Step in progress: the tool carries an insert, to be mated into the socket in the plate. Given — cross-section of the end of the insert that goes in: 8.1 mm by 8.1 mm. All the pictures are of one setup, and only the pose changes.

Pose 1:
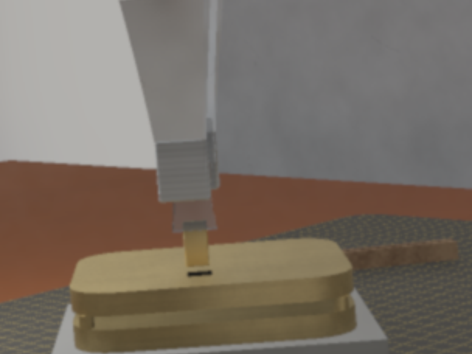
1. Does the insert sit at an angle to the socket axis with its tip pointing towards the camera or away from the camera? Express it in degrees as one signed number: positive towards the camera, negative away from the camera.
7
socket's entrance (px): (199, 273)

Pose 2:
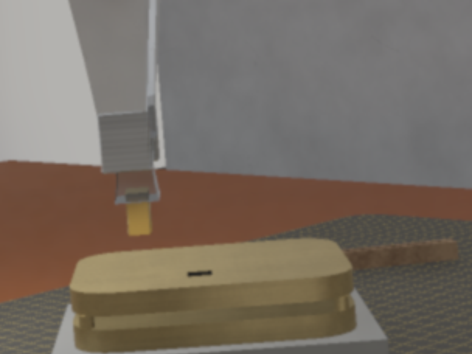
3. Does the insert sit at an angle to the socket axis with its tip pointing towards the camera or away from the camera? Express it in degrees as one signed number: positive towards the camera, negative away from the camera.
-6
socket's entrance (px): (199, 273)

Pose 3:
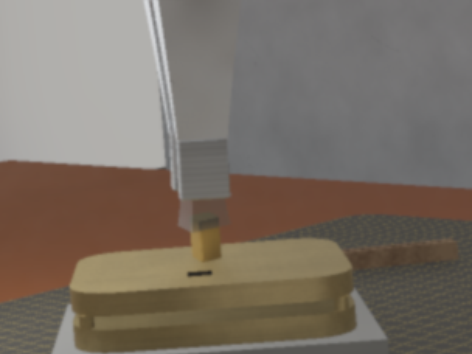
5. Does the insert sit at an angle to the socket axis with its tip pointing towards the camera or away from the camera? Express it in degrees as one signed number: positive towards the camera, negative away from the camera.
-8
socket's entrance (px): (199, 273)
